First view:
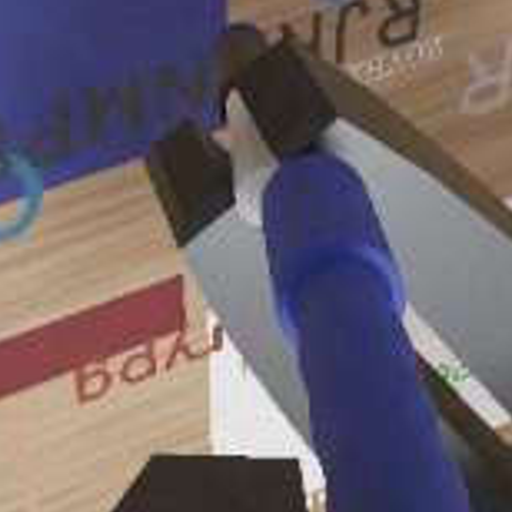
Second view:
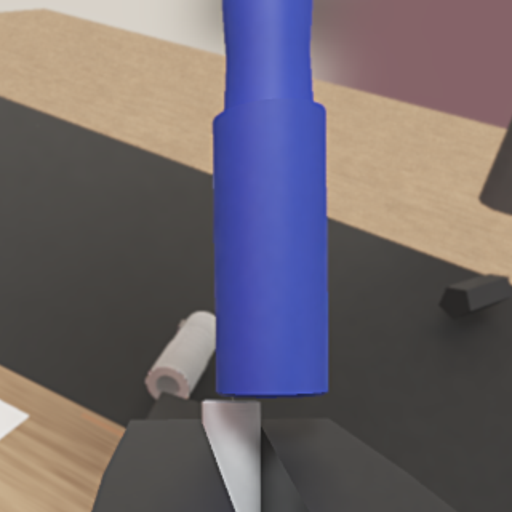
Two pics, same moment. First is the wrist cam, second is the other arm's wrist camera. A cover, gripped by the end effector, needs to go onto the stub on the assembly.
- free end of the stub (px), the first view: (265, 197)
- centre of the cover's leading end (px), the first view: (314, 205)
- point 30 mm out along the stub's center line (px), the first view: (285, 316)
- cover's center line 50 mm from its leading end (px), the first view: (389, 481)
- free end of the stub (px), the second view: (231, 401)
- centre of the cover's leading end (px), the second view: (271, 394)
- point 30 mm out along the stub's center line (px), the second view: (229, 64)
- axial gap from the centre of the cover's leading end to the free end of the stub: 0.0007 m
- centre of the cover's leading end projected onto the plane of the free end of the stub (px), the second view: (271, 402)
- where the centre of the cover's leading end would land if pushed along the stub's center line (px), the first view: (313, 203)
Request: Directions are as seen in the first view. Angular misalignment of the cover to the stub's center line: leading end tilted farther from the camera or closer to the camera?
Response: closer
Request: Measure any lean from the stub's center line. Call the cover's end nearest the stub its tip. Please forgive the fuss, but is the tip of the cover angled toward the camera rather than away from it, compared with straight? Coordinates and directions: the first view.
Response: Yes
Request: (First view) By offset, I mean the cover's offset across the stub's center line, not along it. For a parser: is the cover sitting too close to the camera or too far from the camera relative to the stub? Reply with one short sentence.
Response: It is too far from the camera.
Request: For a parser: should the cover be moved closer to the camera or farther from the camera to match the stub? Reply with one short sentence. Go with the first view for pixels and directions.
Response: It should be moved closer to the camera.
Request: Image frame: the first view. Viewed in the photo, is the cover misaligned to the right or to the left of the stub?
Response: Right
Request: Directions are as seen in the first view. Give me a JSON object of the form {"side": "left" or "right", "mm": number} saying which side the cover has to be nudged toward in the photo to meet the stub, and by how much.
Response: {"side": "left", "mm": 3.9}
